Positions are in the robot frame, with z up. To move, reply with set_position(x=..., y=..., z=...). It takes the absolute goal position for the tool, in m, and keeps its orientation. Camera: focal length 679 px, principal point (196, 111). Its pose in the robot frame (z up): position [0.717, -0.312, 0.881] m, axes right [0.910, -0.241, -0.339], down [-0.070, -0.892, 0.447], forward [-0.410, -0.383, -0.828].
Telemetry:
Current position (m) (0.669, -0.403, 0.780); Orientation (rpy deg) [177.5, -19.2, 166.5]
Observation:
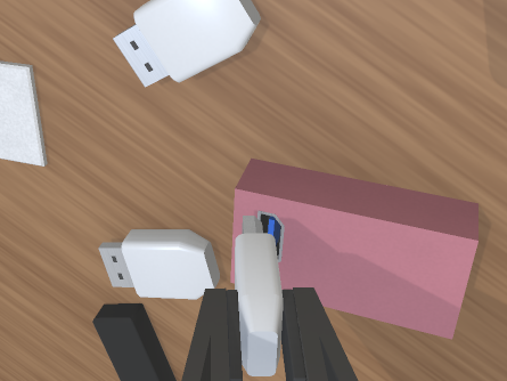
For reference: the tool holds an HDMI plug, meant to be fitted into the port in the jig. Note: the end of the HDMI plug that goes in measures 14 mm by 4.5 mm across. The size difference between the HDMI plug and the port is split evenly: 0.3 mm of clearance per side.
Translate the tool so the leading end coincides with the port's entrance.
set_position(x=0.672, y=-0.407, z=0.776)
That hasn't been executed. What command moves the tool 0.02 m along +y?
set_position(x=0.669, y=-0.383, z=0.780)
